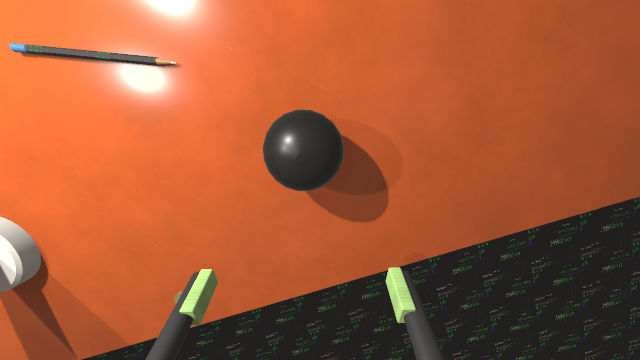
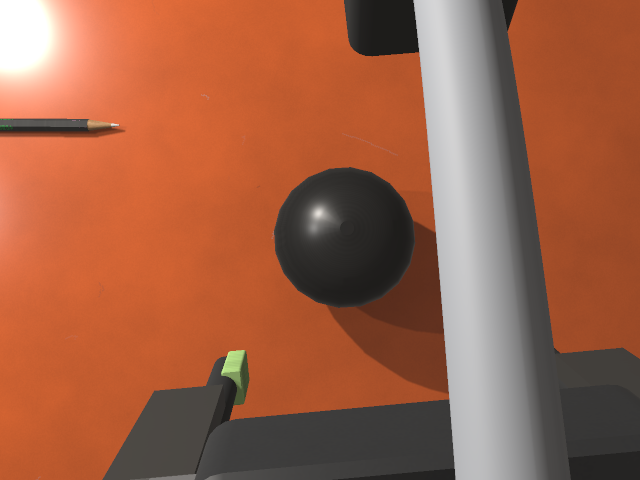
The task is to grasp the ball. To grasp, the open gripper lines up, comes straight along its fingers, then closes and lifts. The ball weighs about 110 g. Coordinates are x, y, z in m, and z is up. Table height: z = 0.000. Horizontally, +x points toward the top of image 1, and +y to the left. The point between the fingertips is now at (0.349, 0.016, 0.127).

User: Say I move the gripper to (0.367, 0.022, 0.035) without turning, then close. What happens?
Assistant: A finger catches its edge, and pushes it aside.

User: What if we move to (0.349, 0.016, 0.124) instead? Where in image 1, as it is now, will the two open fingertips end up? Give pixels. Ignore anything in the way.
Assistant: (219, 271) and (384, 270)

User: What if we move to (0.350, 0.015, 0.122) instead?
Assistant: (223, 268) and (387, 267)
